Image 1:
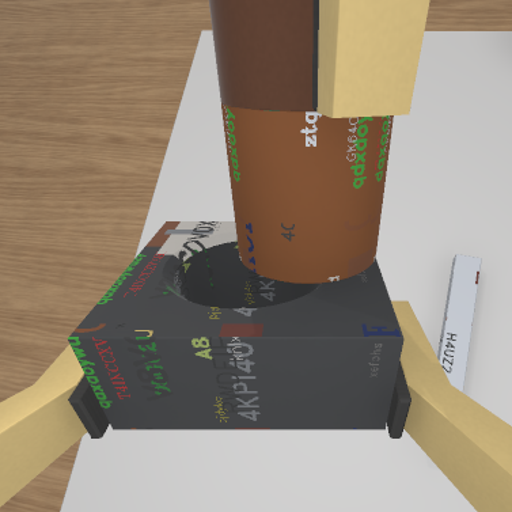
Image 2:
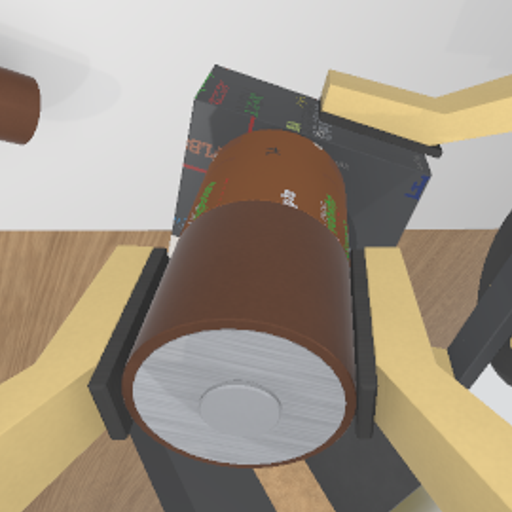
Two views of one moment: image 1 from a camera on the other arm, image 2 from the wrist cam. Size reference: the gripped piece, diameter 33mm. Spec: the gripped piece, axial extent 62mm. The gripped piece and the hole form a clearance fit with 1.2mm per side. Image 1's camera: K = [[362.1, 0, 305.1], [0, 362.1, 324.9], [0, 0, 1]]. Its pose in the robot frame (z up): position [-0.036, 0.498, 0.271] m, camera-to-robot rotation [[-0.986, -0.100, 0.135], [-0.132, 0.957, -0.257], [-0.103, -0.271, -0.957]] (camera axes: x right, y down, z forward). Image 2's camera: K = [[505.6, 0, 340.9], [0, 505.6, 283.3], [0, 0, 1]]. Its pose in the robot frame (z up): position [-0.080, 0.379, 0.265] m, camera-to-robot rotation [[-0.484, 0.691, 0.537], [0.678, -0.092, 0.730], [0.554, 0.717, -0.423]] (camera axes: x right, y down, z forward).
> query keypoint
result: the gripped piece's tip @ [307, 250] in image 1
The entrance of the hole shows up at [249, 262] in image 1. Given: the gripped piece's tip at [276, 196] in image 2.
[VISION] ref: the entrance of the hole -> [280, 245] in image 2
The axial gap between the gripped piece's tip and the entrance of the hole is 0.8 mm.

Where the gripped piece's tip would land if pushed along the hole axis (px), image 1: [307, 253]
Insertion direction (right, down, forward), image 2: [-0.02, -0.62, 0.78]
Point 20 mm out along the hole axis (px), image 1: [240, 172]
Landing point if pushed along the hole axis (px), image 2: [276, 195]
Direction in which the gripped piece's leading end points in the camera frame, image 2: [-0.02, -0.62, 0.78]
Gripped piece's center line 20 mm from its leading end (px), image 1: [307, 163]
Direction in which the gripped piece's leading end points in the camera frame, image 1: [0.00, 0.80, 0.60]

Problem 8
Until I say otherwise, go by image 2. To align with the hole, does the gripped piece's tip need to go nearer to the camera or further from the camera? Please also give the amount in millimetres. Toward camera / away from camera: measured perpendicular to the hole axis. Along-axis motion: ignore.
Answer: 14.1 mm further

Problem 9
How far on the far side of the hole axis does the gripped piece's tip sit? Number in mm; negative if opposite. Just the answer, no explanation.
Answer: -14.1

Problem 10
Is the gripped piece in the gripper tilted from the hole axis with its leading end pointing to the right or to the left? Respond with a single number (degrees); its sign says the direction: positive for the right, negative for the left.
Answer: 0.0
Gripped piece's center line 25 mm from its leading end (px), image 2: [265, 258]
